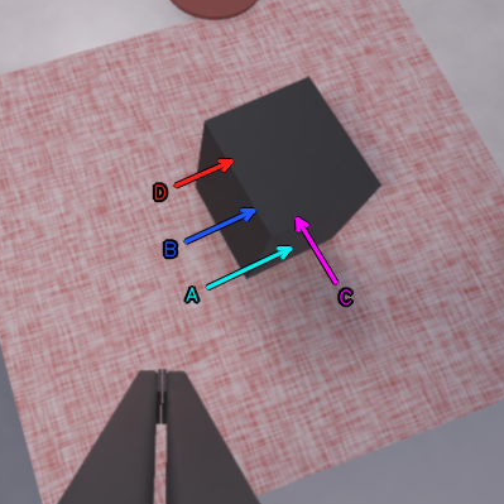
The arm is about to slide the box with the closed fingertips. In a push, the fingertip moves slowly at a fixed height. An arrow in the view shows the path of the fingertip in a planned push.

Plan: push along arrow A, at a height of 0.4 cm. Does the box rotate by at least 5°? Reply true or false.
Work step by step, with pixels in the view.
The push goes from (208, 287) to (289, 248).
In the view, it goes mostly right.
The center of mass is at (275, 186). Projected to the push's height, it's at (263, 210).
The push's line passes below the center of mass.
Pushing right, below the center of mass, turns it counterclockwise.
Answer: true
